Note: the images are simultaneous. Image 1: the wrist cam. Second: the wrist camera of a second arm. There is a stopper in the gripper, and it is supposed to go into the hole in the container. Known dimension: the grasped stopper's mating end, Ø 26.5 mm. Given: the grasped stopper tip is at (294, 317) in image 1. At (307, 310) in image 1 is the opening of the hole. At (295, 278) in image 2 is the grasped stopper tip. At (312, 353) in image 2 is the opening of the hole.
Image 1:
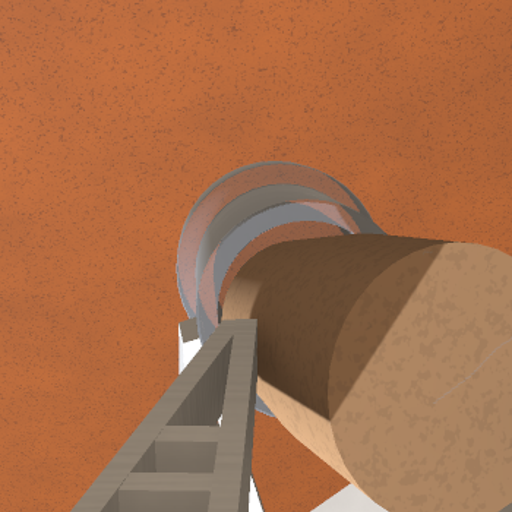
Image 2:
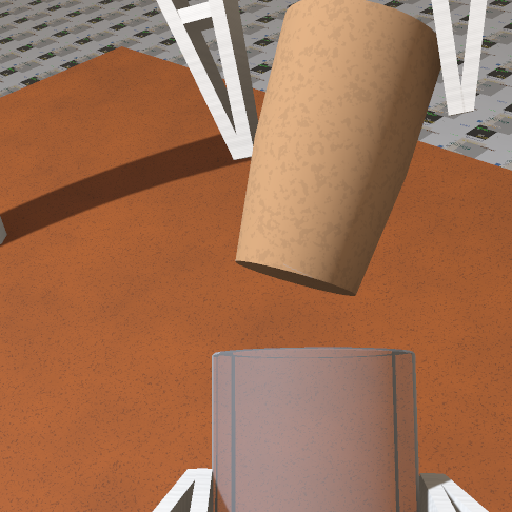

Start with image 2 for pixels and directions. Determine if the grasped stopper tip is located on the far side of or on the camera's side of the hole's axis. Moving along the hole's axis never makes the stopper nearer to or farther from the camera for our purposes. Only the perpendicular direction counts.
Far side
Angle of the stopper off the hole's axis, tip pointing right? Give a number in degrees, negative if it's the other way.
-17
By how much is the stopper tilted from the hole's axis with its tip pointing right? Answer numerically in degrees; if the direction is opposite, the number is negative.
-17
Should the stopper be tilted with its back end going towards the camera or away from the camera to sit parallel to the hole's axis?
Away
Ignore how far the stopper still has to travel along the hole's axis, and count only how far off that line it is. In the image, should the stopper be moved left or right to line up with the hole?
Right
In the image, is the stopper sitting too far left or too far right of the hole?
Left
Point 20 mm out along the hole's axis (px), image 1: (322, 336)
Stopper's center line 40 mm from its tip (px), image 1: (440, 376)
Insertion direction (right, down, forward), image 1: [-0.06, 0.03, 1.00]
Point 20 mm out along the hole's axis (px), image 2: (310, 234)
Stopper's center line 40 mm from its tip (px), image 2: (358, 54)
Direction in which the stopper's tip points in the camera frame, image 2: [-0.28, 0.96, -0.03]
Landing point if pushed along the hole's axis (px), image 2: (296, 354)
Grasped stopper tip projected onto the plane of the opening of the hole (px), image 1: (287, 302)
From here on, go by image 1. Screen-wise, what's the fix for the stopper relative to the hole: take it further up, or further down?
Take it further down on the screen.
